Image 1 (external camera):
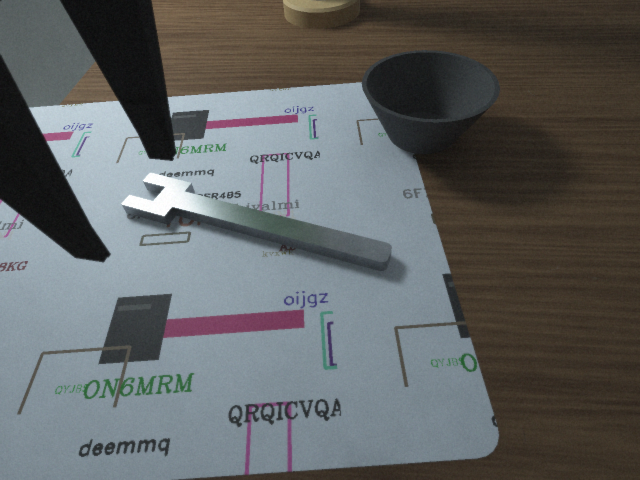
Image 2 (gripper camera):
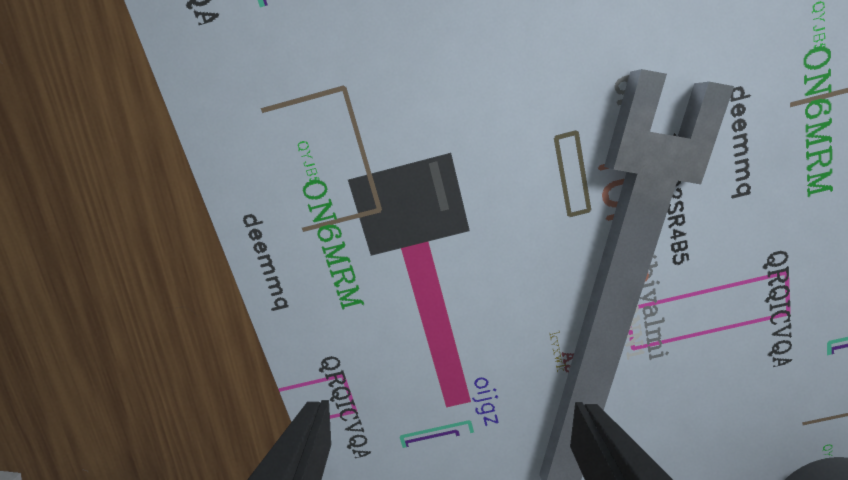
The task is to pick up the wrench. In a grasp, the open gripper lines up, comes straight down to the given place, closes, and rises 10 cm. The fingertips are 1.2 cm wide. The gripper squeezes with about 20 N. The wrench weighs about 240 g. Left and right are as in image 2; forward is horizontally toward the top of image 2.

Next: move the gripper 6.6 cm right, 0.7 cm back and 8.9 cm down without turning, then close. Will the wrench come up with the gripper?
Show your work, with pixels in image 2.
Open fingertips: [531, 296] and [660, 297]
Their height above the table: 0.5 cm
Way in: clear.
The fingers overlap it by 0.4 cm from their tips.
Width at the pads: 1.6 cm
Once gripped, the pads press on it about 5° from head-on.
Weight: about 240 g
Center of mass: [616, 291], 0.2 cm horizontally from the middle of where it's gripped
The pads can hold that.
Answer: Yes.

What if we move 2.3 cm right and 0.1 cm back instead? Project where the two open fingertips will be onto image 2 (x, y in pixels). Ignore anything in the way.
[433, 424] and [674, 426]

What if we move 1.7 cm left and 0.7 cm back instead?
[258, 446] and [495, 448]

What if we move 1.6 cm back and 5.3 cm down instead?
[363, 361] and [519, 362]

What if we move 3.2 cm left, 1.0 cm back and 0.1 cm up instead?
[192, 459] and [428, 461]

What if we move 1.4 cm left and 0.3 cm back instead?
[269, 434] and [509, 436]

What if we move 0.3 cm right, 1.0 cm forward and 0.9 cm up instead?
[334, 410] and [607, 412]

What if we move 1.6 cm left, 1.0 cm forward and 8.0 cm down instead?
[328, 264] and [467, 266]

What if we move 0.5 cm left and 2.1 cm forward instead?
[301, 336] and [557, 338]
